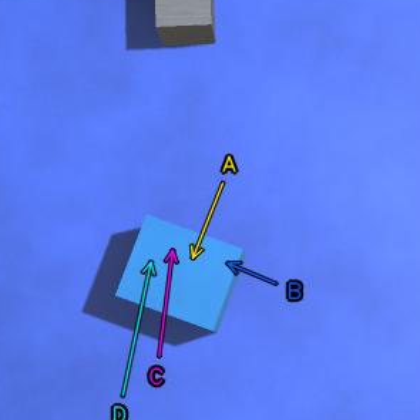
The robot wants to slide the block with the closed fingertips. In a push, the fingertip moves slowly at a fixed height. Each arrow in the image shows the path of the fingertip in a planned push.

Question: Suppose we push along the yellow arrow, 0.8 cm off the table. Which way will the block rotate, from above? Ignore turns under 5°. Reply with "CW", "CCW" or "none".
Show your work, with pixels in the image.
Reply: The push goes from (223, 182) to (192, 258).
In the image, it goes mostly down.
The center of mass is at (183, 275).
The push's line passes through the center of mass.
Pushing down, through the center of mass, slides it with almost no turn.
Answer: none
